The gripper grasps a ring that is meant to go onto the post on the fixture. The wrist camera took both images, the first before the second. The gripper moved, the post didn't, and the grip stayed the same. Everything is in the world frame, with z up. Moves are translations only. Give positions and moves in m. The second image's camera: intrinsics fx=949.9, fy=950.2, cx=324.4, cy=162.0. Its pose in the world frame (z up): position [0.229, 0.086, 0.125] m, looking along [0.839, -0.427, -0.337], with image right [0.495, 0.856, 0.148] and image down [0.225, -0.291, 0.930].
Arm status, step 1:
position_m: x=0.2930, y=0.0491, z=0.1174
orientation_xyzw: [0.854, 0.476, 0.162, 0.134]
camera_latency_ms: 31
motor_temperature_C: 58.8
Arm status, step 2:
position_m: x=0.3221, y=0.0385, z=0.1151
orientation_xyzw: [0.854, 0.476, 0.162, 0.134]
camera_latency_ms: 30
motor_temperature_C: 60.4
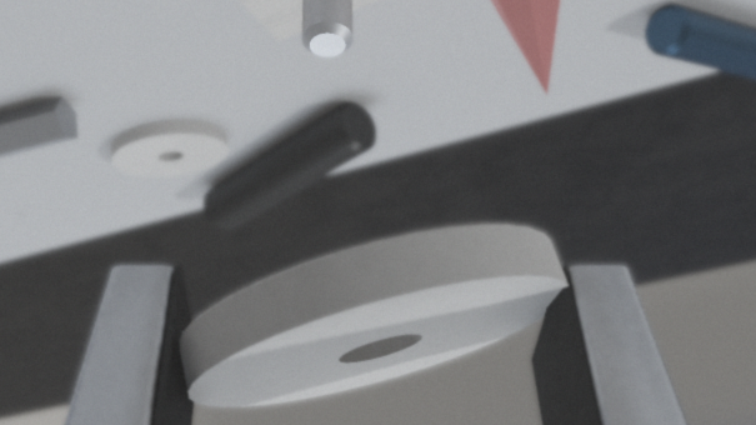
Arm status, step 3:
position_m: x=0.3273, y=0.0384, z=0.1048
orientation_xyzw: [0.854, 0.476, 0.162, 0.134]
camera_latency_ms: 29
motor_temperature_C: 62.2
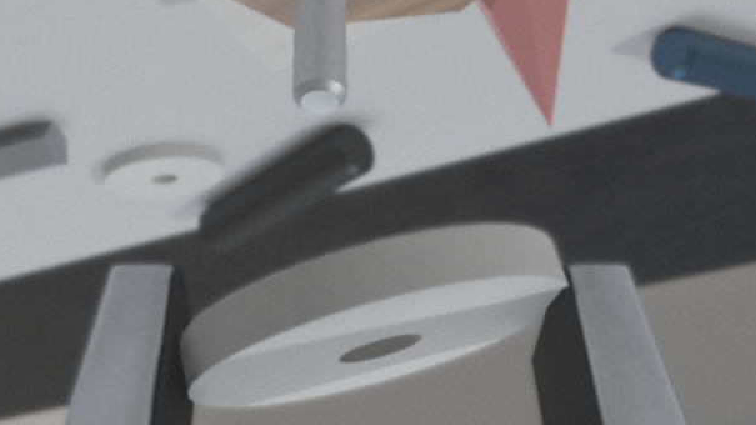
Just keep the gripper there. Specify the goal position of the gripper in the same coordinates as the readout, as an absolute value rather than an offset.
x=0.3273, y=0.0384, z=0.1048
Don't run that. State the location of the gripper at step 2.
x=0.3221, y=0.0385, z=0.1151
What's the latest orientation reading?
[0.854, 0.476, 0.162, 0.134]
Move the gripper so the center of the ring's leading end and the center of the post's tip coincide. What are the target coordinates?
x=0.3324, y=0.0340, z=0.0771
